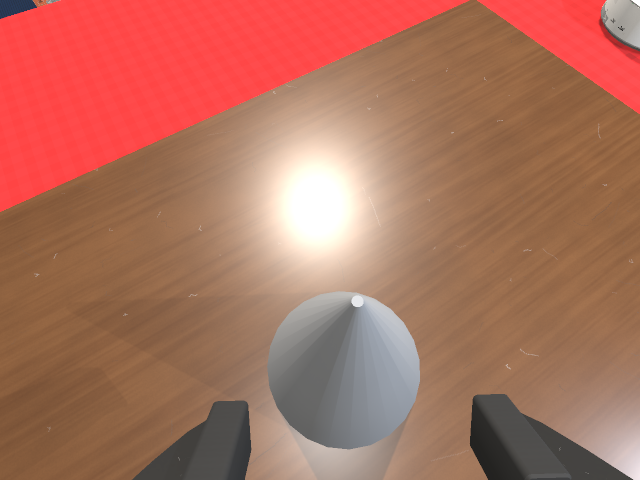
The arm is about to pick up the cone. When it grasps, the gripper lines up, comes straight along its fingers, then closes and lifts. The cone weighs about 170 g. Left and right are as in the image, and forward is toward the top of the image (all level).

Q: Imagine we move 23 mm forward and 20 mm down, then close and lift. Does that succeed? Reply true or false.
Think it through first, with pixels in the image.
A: Open fingertips: [265, 353] and [437, 349]
Their height above the table: 87 mm
Way in: clear.
Between the pads: nothing. They close 2 mm short of it.
Answer: false

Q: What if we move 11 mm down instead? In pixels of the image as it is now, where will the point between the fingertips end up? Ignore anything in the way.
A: [357, 425]

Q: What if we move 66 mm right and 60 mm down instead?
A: [513, 432]

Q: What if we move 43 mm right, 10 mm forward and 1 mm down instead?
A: [515, 384]

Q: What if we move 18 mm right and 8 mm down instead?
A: [420, 425]
